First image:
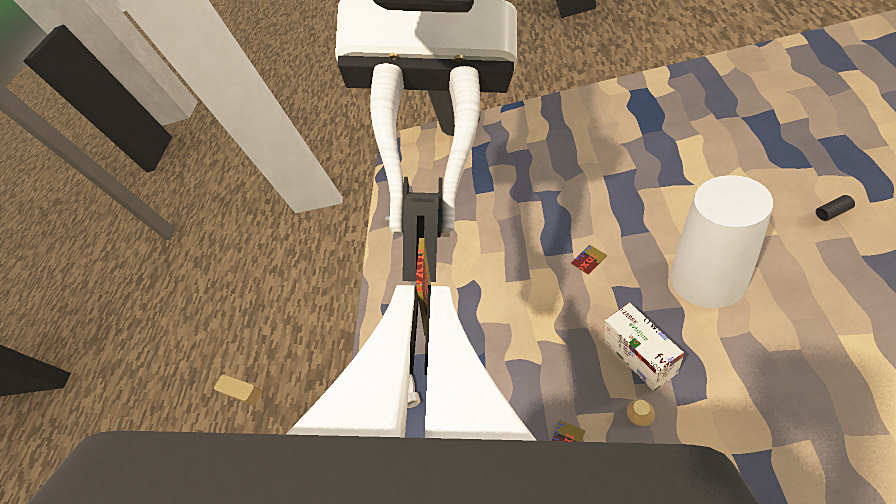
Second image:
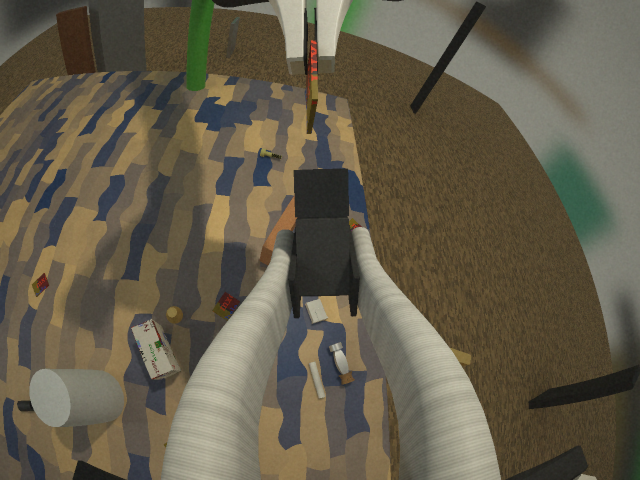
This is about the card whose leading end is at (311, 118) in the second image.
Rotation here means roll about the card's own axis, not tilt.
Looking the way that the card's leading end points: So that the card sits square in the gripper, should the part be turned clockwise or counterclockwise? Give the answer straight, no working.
Clockwise
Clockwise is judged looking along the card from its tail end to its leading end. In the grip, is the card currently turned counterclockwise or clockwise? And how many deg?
8° counterclockwise
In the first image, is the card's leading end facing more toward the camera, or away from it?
Away
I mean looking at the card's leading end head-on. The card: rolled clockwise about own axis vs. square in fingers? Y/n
Yes
